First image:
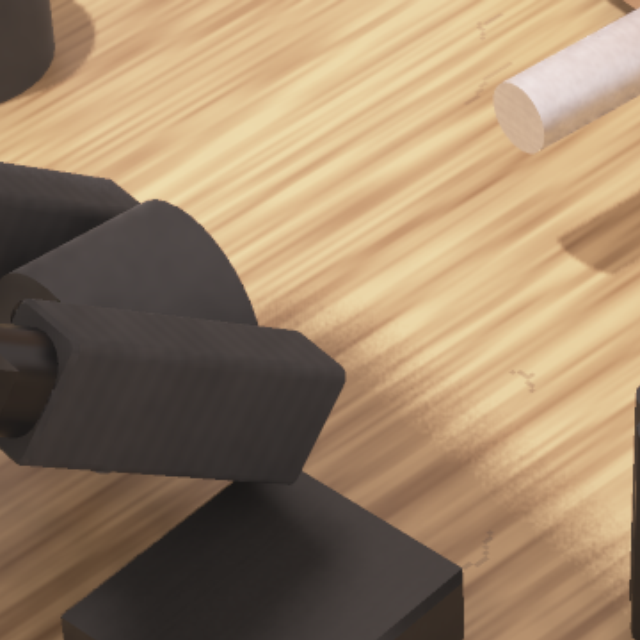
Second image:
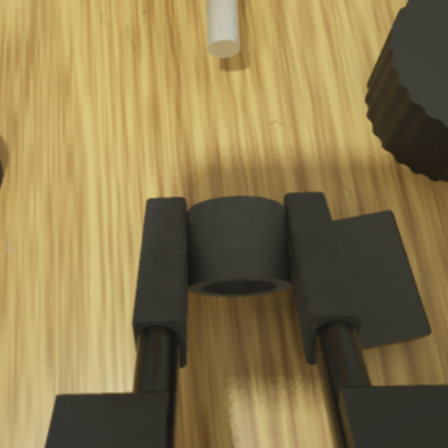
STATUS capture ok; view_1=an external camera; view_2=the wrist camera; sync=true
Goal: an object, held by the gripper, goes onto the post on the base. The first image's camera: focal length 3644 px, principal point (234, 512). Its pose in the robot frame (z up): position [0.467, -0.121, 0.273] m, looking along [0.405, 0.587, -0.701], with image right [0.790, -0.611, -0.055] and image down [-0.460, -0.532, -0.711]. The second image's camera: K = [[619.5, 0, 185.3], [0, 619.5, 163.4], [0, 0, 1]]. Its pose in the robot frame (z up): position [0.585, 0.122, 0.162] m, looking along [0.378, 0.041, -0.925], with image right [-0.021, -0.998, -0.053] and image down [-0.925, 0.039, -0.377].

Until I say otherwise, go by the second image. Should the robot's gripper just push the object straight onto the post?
Yes. It's lined up and straight, so slide it straight on.
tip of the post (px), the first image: (518, 118)
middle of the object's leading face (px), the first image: (197, 298)
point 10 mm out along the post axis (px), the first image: (448, 156)
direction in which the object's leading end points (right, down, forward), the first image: [0.79, -0.46, 0.40]
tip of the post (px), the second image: (224, 49)
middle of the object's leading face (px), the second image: (235, 211)
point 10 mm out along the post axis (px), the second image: (225, 82)
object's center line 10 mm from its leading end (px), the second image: (237, 253)
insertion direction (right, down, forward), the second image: [-0.02, -0.93, 0.38]
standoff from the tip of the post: 45 mm
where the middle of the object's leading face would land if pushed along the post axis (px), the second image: (226, 48)
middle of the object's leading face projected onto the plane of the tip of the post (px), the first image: (522, 119)
